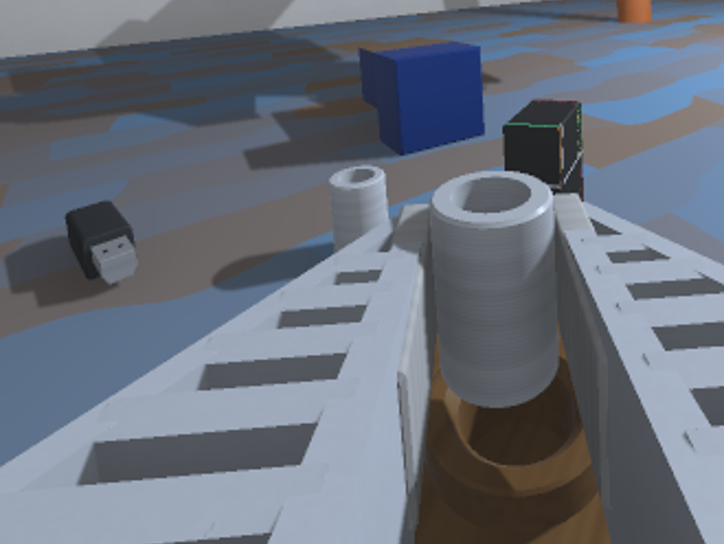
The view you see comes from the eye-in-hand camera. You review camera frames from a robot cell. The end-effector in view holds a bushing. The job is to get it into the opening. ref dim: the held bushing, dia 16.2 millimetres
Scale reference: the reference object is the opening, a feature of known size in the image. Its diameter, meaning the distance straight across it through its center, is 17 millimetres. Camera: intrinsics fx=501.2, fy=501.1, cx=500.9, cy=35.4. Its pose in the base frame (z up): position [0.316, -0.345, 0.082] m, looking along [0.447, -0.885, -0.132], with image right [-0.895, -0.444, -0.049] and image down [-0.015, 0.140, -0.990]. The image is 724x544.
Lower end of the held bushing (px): (499,356)
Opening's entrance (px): (515,397)
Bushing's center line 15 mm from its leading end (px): (494,254)
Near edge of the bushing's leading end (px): (501,407)
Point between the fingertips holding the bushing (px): (493,246)
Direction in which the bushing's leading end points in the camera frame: [0.05, 0.99, 0.13]
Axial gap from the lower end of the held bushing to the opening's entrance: 8.9 mm
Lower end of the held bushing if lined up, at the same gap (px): (512,341)
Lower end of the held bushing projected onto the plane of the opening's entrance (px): (502,414)
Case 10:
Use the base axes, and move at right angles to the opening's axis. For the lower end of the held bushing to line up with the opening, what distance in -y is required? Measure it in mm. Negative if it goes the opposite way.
3.3
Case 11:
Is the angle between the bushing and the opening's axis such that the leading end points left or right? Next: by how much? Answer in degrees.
0 degrees
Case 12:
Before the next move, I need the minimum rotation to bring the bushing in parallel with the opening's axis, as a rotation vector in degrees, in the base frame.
[0, 0, 0]
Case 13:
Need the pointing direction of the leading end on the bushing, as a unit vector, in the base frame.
[0.00, 0.00, -1.00]
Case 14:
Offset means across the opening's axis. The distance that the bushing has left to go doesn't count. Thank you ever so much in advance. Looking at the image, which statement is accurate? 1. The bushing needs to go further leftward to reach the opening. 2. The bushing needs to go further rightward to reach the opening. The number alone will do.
2
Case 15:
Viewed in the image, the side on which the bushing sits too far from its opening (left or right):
Left
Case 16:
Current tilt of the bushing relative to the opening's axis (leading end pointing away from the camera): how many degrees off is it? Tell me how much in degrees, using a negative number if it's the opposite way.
0
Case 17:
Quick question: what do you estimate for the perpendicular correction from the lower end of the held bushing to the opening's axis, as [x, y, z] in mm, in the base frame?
[-0.5, -3.3, 0.0]
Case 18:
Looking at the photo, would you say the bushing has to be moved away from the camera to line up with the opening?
Yes
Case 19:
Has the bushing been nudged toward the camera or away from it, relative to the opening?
Toward it
